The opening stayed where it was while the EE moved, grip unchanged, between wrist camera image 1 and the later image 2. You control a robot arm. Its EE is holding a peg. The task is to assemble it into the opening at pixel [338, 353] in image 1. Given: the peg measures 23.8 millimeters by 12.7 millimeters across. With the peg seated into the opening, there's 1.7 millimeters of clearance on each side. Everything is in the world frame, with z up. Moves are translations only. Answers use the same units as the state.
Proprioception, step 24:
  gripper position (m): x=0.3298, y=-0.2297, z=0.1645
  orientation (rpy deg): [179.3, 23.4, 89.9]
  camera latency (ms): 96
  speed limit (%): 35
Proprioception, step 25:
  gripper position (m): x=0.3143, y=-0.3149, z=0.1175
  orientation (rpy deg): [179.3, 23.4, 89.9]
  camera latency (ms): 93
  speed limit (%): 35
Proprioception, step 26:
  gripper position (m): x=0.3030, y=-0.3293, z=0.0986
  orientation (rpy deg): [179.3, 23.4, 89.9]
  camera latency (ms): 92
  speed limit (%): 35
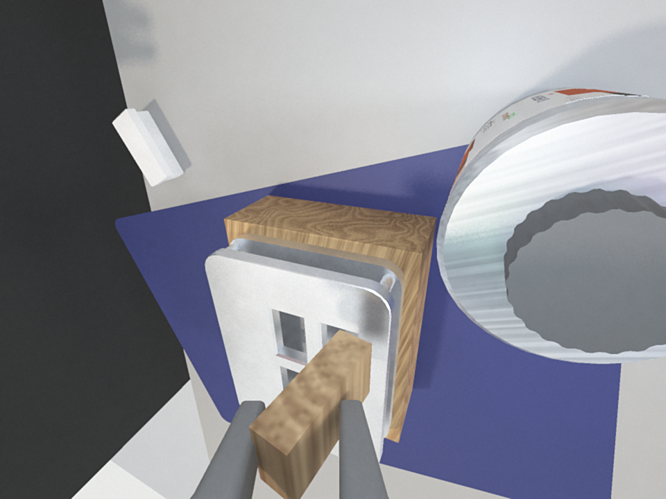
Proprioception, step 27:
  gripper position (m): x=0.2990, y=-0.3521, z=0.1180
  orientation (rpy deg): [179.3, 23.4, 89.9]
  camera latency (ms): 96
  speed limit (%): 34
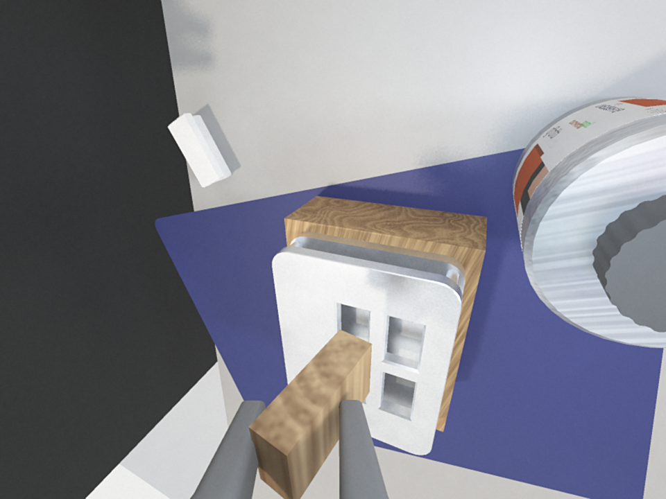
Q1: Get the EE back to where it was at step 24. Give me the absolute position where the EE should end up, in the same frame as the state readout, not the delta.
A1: x=0.3298, y=-0.2297, z=0.1645
